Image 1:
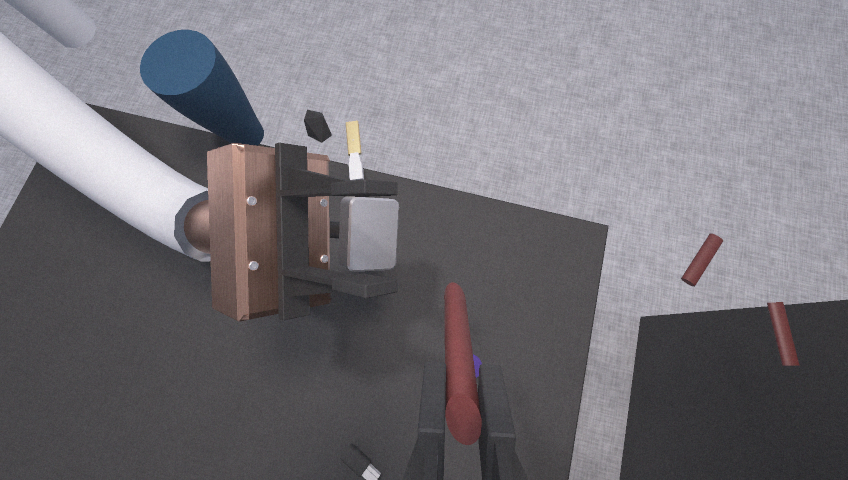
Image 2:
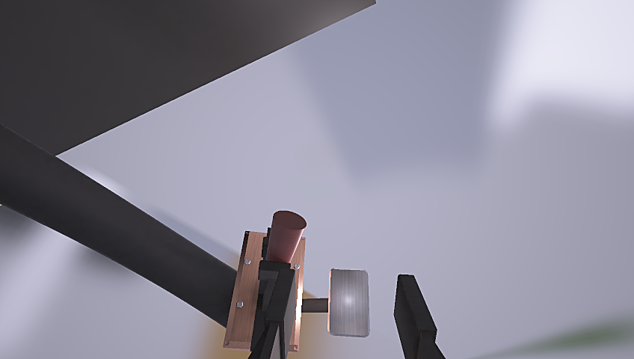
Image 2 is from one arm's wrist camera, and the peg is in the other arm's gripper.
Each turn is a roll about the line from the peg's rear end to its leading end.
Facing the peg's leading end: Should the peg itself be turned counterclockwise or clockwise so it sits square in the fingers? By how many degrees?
counterclockwise, 12°
